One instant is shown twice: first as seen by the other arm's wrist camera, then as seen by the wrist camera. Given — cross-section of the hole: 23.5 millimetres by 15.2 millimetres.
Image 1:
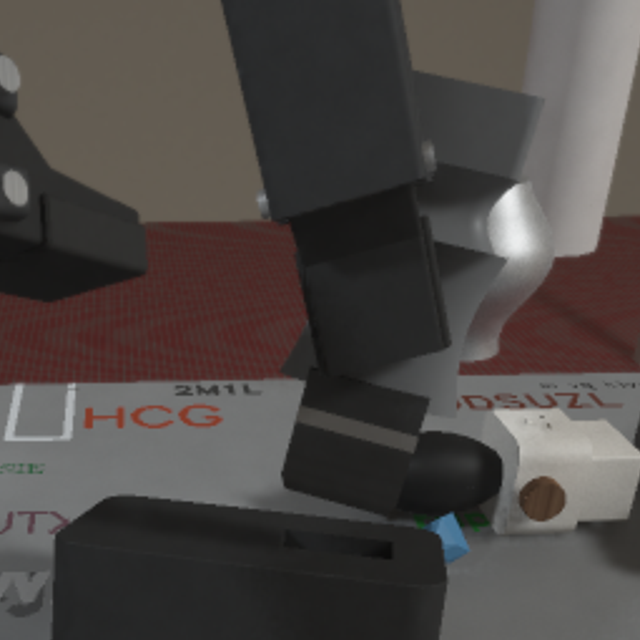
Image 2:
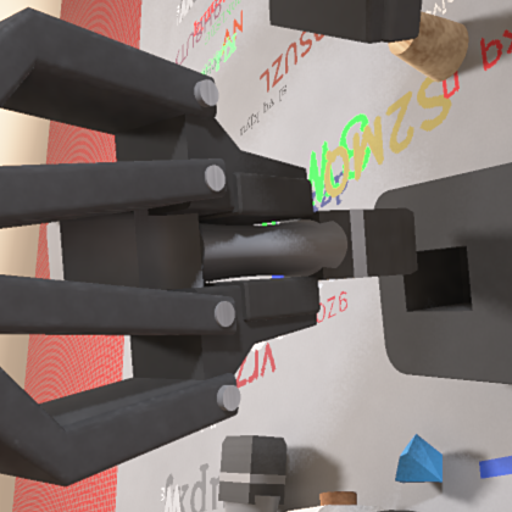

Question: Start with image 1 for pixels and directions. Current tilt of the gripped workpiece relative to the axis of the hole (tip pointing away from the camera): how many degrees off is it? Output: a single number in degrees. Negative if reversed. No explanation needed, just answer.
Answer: 3
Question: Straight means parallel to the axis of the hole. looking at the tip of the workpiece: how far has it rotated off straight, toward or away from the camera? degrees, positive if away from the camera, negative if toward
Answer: +3°
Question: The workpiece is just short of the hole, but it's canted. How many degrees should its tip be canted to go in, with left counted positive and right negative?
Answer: -10°
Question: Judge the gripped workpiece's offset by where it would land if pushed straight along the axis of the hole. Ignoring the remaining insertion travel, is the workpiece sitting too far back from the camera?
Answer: No.
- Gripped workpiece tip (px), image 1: [336, 494]
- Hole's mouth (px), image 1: [336, 543]
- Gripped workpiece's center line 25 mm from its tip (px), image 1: [373, 371]
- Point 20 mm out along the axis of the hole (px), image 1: [347, 450]
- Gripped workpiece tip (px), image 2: [393, 244]
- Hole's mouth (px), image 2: [434, 280]
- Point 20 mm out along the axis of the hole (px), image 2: [370, 288]
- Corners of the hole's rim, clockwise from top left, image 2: [400, 252], [466, 245], [472, 311], [406, 311]
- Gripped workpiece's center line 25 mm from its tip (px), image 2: [294, 249]
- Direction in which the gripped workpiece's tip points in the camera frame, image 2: [0.91, -0.07, 0.40]
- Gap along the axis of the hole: 12.5 mm
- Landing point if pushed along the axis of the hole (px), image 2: [433, 240]
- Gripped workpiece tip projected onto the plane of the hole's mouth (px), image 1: [330, 554]
